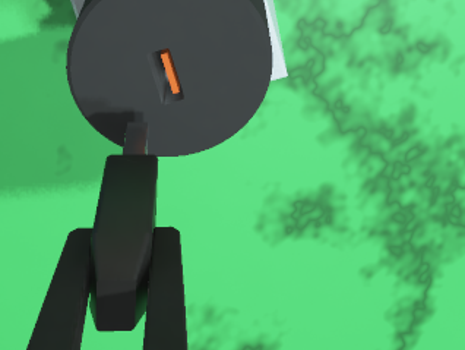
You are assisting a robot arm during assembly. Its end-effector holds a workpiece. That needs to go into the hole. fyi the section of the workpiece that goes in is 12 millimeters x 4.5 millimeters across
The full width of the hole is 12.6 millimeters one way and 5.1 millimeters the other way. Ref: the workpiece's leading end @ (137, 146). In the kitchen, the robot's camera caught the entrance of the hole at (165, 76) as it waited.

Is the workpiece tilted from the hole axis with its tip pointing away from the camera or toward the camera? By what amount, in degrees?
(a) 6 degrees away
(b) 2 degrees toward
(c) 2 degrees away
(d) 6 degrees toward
b

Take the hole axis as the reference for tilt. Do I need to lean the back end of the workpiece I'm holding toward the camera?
Yes.

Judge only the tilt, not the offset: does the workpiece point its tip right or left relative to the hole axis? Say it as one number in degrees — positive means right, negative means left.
-1

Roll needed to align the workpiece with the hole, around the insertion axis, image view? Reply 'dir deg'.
ccw 18

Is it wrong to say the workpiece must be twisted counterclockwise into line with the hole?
No

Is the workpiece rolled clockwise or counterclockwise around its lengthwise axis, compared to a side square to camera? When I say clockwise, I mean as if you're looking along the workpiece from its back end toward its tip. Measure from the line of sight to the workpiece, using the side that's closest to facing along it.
Counterclockwise

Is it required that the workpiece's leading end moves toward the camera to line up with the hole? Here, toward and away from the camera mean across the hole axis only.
Yes

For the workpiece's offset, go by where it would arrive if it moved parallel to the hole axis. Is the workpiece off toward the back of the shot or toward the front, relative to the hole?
Toward the back
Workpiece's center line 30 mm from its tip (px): (121, 267)
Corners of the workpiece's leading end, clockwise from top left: (127, 121), (148, 121), (146, 170), (125, 171)
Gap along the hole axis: 4.3 mm
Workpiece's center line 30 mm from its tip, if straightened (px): (117, 260)
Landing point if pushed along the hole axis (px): (139, 133)
